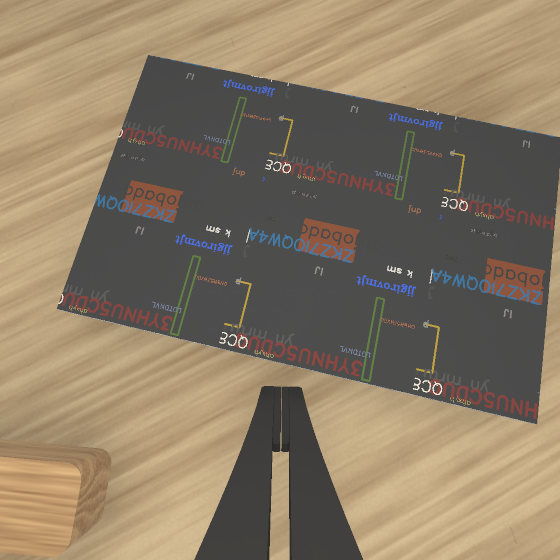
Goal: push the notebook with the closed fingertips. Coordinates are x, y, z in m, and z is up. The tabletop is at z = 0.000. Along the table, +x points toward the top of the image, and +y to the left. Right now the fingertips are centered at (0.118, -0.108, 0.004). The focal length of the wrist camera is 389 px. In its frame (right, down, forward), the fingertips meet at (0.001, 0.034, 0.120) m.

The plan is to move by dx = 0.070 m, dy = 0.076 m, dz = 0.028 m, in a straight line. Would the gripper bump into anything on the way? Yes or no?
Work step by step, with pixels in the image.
Path of the gripper's tip: (281, 390) to (11, 137)
Height above the table: 0.004 m to 0.032 m
After 0.012 m, a finger hits the notebook at (271, 360).
Answer: Yes

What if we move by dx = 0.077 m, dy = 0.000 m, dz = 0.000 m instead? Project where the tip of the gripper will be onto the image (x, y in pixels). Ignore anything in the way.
(281, 162)

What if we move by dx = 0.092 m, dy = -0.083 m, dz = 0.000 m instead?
(513, 124)
